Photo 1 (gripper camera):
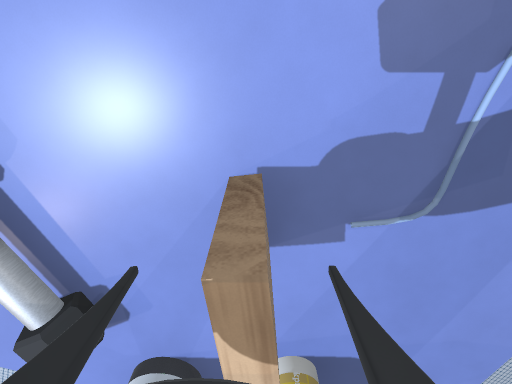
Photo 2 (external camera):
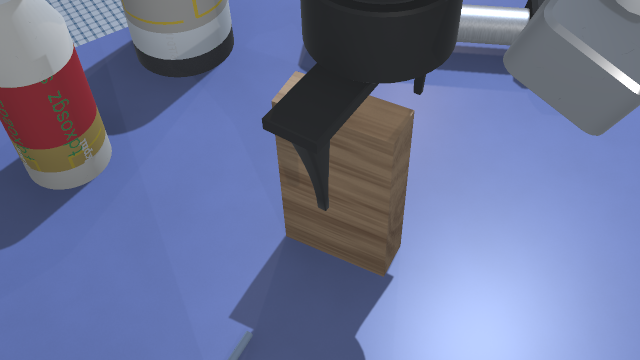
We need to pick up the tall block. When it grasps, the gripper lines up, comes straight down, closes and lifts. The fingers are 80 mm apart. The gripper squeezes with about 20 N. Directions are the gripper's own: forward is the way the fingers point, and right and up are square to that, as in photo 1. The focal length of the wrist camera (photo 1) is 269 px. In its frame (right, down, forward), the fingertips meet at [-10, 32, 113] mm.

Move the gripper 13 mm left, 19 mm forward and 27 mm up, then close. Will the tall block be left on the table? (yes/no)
yes
